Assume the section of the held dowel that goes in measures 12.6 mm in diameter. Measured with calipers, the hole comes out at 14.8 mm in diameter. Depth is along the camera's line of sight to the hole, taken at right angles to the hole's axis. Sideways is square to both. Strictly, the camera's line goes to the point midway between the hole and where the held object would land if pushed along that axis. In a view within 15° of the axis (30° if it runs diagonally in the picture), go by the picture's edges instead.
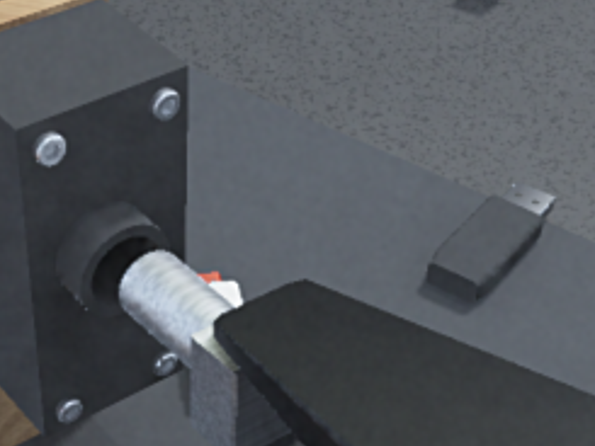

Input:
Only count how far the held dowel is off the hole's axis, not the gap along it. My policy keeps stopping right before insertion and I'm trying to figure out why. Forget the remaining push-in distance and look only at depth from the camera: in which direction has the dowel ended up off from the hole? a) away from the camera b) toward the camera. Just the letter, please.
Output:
b
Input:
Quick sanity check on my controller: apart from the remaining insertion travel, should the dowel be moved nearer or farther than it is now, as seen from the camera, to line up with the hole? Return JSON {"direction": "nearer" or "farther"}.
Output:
{"direction": "farther"}
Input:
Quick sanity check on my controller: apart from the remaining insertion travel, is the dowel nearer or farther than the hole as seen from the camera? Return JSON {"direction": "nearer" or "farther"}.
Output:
{"direction": "nearer"}
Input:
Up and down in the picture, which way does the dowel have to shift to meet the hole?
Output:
Down
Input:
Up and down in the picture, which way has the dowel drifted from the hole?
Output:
Up
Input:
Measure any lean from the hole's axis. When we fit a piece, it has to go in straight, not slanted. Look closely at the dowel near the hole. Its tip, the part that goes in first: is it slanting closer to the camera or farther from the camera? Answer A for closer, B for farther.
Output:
B
